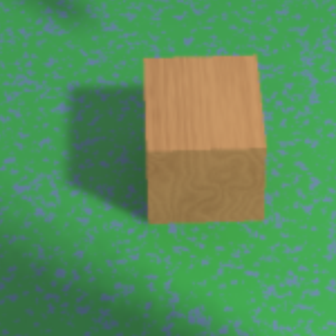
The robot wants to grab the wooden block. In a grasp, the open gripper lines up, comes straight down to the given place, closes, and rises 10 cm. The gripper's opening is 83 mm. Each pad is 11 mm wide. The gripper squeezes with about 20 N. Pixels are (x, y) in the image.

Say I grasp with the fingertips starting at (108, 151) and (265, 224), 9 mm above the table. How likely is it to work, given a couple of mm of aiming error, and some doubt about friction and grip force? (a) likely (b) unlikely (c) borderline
c
